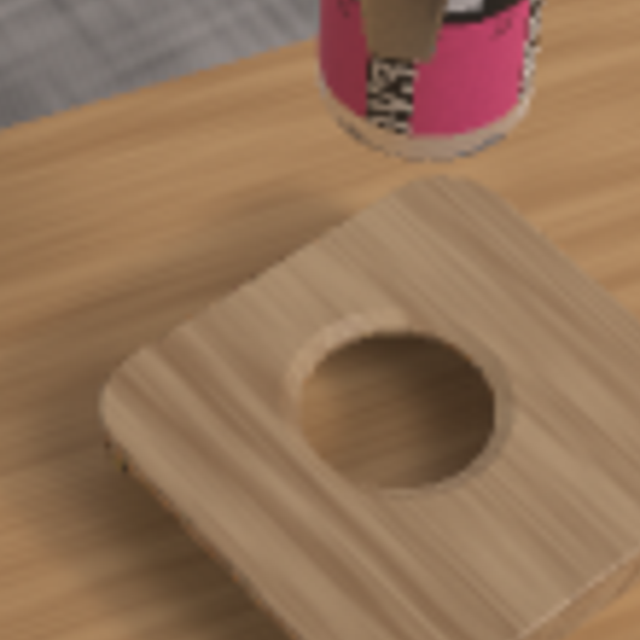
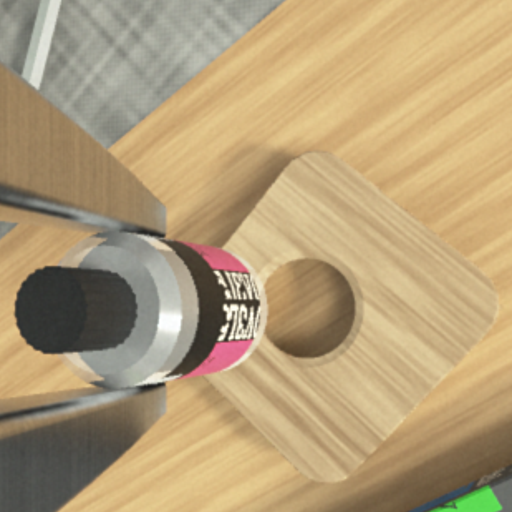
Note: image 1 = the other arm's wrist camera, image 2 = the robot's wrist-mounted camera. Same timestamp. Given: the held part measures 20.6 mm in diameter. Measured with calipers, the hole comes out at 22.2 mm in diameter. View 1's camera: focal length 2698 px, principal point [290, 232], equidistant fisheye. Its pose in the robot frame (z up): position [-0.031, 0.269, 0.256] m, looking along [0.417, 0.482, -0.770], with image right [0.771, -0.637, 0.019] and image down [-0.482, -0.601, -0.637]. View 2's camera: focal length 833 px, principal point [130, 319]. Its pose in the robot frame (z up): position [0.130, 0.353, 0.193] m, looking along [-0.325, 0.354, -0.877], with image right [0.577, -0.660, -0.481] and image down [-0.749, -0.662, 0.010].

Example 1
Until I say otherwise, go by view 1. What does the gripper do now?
It's lined up and straight, so guide it straight in.
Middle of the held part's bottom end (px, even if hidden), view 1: [423, 94]
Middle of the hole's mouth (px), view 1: [397, 402]
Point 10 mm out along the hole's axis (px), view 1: [402, 347]
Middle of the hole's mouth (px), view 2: [303, 308]
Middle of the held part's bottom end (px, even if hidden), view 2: [212, 309]
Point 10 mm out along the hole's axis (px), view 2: [289, 308]
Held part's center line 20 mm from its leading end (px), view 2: [158, 310]
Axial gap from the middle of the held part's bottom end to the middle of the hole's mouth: 51.0 mm
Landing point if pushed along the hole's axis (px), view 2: [303, 309]
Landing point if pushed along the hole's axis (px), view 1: [397, 404]
